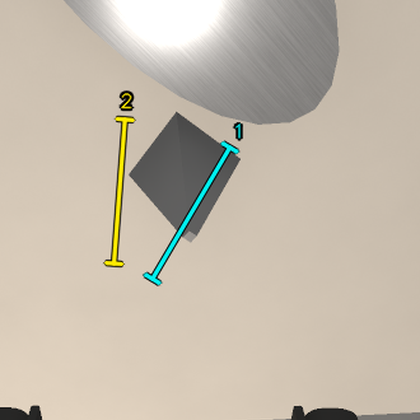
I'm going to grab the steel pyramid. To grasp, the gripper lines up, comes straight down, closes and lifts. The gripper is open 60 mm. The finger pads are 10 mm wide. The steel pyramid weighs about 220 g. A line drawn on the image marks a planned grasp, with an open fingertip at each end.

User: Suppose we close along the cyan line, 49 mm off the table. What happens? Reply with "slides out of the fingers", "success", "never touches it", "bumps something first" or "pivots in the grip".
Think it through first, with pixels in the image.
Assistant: Open fingertips: (152, 278) and (229, 147)
Way in: clear.
The fingers overlap it by 11 mm from their tips.
Width at the pads: 10 mm
Once gripped, the pads press on it about 15° from head-on.
Weight: about 220 g
Center of mass: (185, 182), 0 mm horizontally from the middle of where it's gripped
The pads can hold that.
Answer: success
